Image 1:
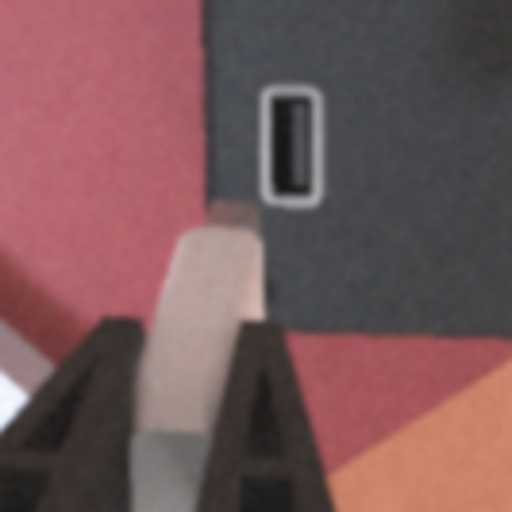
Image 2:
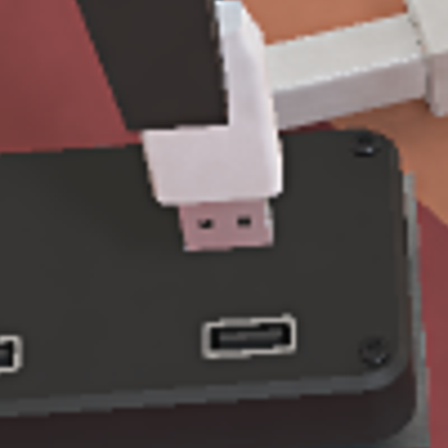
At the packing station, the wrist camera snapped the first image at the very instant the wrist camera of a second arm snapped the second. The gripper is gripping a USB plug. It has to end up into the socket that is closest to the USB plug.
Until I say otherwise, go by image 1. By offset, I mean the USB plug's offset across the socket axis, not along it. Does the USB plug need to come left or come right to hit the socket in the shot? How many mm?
Right, 3.0 mm
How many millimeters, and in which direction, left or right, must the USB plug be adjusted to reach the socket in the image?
3.0 mm, right
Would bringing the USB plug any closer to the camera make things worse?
No
